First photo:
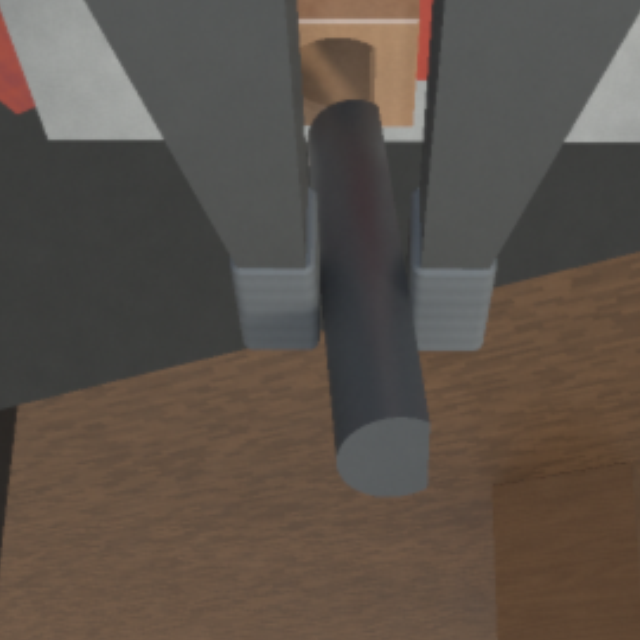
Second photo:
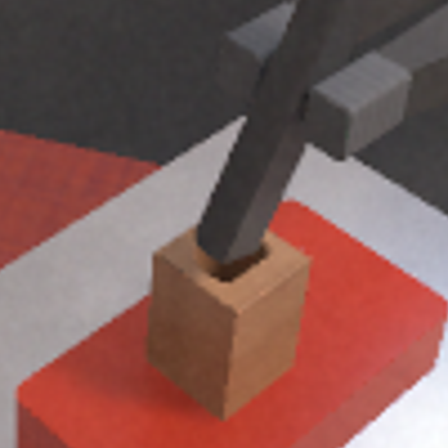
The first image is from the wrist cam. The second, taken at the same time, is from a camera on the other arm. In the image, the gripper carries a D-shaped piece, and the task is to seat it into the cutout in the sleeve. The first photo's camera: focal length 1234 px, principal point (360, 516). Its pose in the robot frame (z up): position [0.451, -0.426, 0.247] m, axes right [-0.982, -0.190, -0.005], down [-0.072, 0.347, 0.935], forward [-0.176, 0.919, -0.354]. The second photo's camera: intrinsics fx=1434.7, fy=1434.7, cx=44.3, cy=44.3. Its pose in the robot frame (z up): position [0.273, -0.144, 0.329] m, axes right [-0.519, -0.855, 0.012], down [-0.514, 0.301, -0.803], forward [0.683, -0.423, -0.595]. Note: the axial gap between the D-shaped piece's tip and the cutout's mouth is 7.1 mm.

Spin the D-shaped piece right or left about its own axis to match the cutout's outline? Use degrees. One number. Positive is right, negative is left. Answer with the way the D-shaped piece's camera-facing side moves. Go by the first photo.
0

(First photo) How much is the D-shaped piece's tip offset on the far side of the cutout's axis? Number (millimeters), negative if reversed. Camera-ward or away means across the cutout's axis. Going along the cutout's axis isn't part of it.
5

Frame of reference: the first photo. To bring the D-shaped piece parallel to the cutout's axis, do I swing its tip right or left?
Right

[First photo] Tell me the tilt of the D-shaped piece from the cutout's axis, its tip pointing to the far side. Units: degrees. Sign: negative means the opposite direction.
19

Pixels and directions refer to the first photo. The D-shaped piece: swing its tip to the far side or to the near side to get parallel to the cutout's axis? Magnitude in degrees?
19° to the near side

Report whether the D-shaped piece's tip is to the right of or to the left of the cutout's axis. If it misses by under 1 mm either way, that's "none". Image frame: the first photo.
Right

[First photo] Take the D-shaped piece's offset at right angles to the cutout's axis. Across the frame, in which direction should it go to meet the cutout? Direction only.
left

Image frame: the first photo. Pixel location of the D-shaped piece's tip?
(352, 140)

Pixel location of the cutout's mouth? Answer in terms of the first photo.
(338, 77)

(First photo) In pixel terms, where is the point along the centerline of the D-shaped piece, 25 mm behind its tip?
(367, 249)

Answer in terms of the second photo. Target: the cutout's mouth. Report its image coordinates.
(232, 254)

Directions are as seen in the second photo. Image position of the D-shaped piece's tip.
(226, 245)

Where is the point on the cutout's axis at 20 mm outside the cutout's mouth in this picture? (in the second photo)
(241, 179)

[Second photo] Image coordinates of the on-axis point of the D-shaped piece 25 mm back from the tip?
(274, 140)

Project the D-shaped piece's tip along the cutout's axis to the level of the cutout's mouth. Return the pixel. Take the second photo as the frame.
(223, 271)

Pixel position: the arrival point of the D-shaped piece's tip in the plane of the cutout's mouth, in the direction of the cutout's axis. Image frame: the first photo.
(352, 100)
